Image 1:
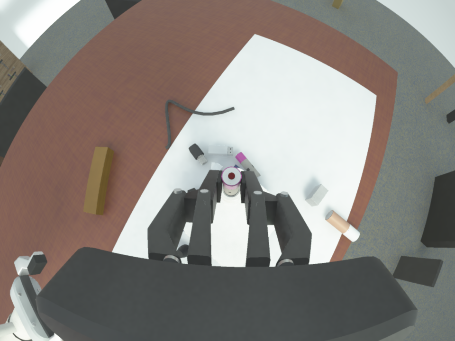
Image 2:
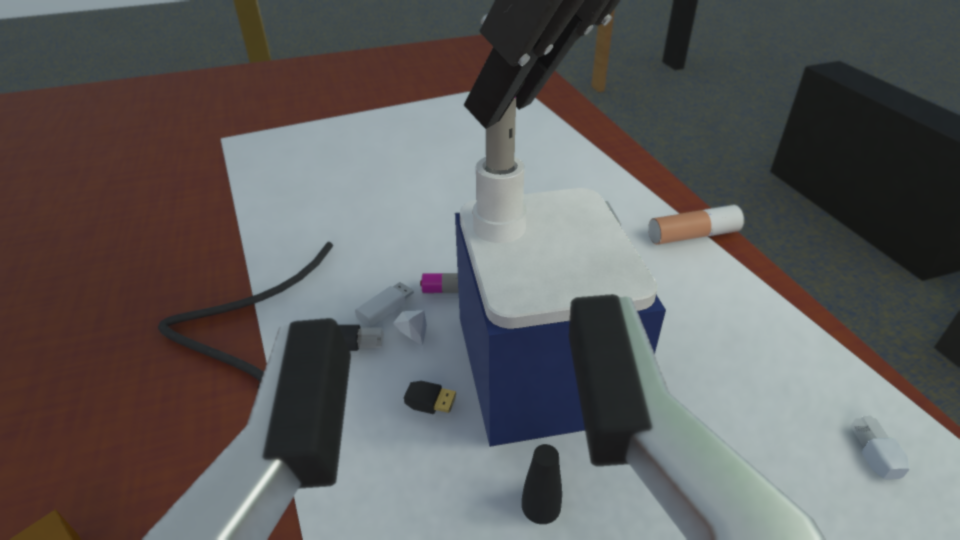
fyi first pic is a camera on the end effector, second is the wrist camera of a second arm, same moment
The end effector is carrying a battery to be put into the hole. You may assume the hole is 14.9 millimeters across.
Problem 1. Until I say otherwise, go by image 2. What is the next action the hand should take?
It's lined up and straight, so push it straight in.
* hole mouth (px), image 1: (231, 188)
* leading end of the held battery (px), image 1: (231, 187)
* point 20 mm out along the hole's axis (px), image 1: (231, 184)
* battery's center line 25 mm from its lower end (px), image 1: (231, 182)
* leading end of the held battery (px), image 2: (500, 163)
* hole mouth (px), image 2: (500, 165)
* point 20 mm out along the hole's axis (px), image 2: (500, 128)
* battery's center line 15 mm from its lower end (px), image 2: (500, 136)
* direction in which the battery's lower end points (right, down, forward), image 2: [0.02, 0.77, 0.63]
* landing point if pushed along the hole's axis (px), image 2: (500, 165)
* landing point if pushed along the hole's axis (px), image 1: (231, 188)
